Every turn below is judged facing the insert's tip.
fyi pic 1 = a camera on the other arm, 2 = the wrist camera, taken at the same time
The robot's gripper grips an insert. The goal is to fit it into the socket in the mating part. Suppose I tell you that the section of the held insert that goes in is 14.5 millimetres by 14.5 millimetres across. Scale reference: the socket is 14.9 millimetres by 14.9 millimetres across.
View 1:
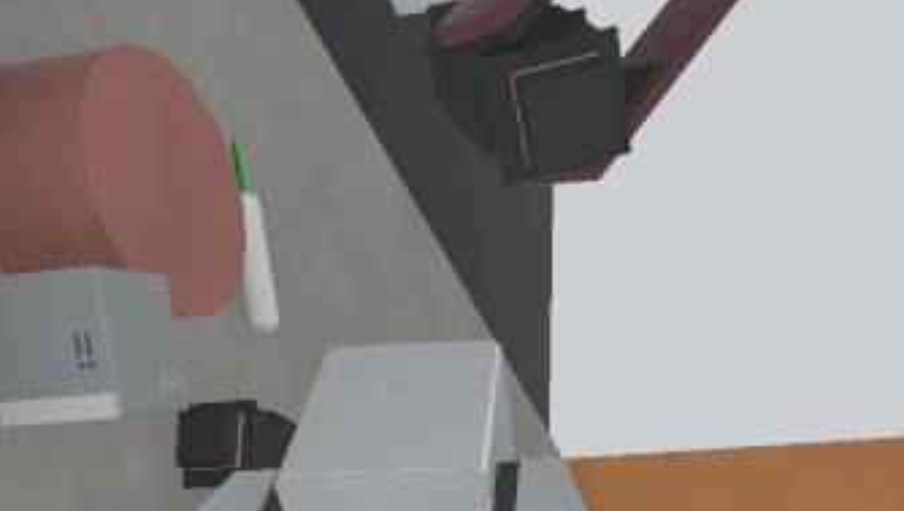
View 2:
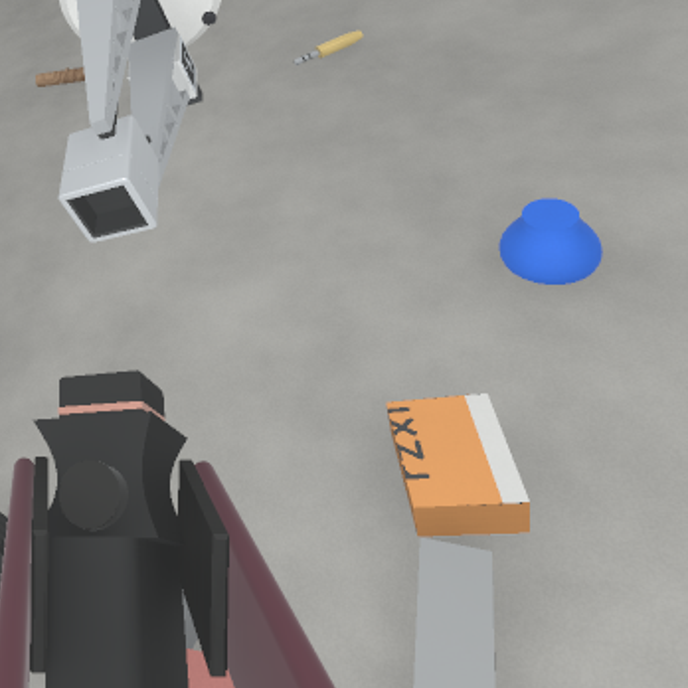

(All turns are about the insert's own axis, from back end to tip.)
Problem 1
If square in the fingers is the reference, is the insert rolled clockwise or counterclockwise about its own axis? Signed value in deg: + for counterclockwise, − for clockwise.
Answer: -23
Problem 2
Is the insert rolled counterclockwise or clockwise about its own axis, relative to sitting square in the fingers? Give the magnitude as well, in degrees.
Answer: 23° clockwise
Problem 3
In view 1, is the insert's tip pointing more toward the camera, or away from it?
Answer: Toward
